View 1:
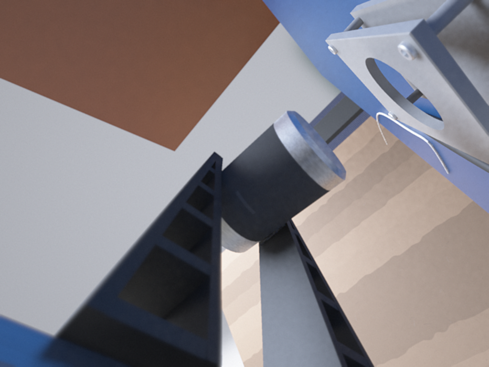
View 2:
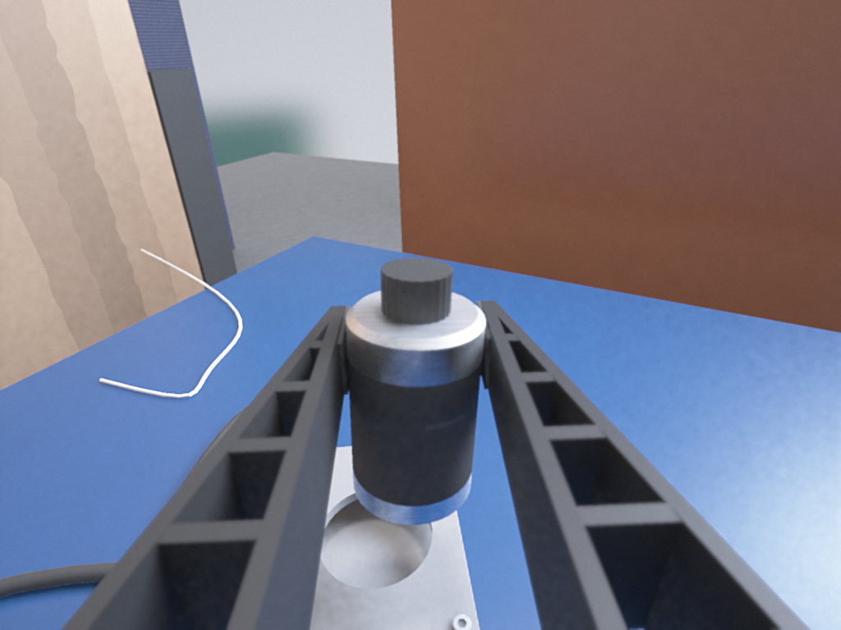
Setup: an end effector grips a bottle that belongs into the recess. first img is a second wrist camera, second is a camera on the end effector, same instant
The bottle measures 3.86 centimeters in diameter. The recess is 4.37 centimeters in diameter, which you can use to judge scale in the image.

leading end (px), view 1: (320, 141)
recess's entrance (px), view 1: (402, 94)
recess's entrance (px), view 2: (375, 533)
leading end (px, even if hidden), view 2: (412, 482)
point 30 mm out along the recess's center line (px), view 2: (369, 477)
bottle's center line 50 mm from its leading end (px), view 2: (415, 349)
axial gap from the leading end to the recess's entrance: 37.0 mm
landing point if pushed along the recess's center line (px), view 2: (415, 552)
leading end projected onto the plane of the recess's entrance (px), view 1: (392, 72)
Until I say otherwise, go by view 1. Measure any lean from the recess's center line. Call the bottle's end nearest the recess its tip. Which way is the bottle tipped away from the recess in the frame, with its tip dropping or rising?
dropping
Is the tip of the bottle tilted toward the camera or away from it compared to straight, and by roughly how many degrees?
Toward the camera, 3°
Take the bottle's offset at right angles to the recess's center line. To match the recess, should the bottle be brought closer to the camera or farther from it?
Farther
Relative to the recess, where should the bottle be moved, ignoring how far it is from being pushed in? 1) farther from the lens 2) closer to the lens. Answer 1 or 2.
1
